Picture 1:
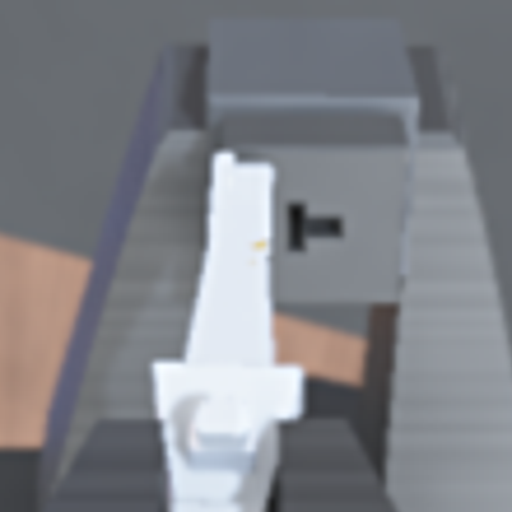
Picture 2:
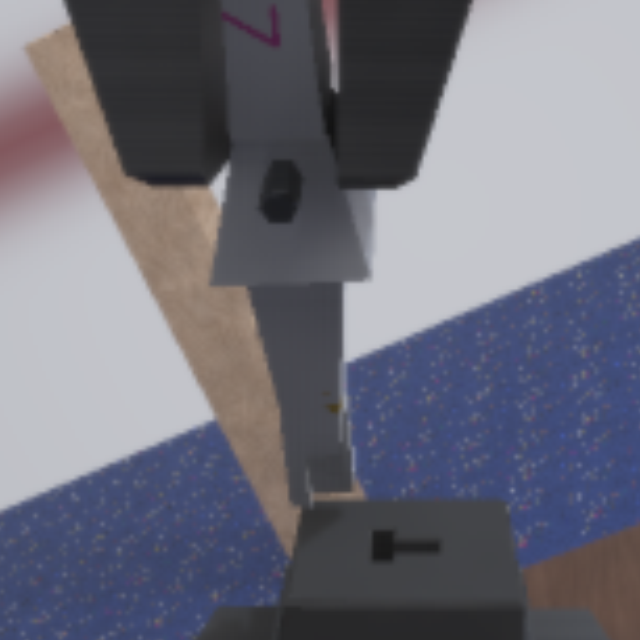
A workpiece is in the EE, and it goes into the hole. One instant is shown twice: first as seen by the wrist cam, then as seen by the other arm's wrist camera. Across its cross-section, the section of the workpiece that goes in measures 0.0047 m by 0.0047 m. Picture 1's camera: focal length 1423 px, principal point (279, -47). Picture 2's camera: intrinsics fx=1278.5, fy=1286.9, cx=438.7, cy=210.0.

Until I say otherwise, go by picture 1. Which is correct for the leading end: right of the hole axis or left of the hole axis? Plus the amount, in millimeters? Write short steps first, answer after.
Leading end at (243, 171), hole at (313, 228)
Gap along the axis ≈ 1.5 mm
Pushed straight in, it lands at (243, 162)
Its miss has a component of 66.1 px left
Scale that way ≈ 11.45 px/mm
Offset = 66.1 / 11.45 = 5.8 mm
Final answer: Left, 5.8 mm

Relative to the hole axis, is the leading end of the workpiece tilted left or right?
Right

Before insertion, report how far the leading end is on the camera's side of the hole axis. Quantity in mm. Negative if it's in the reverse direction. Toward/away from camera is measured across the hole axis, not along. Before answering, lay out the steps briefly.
Picture 1: leading end at (243, 171), hole at (313, 228)
Picture 2: leading end at (323, 486), hole at (404, 545)
Let g be the gap along the axis, d the offset away from picture 1's camera, and s the offset to the right in picture 1
s ≈ -5.8 mm
In picture 1 it looks -5.3 mm out along the axis: 0.55 g + 0.84 d + 0.03 s = -5.3
In picture 2 it looks 4.3 mm out along the axis: 0.89 g - 0.45 d + 0.03 s = 4.3
Solving: g = 1.5 mm, d = -7.1 mm
Final answer: 7.1

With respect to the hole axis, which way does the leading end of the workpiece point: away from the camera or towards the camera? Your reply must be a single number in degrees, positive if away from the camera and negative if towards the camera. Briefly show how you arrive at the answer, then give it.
If it were straight, the workpiece would be seen about 31° from end-on
It's seen about 50° from end-on
Its back end leans 50 - 31 = 19° away from the camera, so its leading end points towards the camera
Final answer: -19

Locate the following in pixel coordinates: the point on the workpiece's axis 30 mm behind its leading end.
(222, 504)

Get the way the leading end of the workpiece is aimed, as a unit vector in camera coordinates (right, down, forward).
[0.03, -0.66, 0.75]

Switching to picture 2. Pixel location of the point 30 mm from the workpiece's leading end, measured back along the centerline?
(287, 139)

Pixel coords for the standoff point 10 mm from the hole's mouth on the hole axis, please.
(406, 413)

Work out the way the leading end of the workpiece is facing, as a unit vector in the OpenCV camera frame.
[0.03, 0.85, 0.52]

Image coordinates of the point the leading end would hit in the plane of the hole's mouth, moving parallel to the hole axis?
(323, 503)

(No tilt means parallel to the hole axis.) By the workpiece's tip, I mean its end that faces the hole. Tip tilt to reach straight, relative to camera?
19° toward the camera.

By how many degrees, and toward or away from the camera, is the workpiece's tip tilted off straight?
19 degrees, away from the camera.
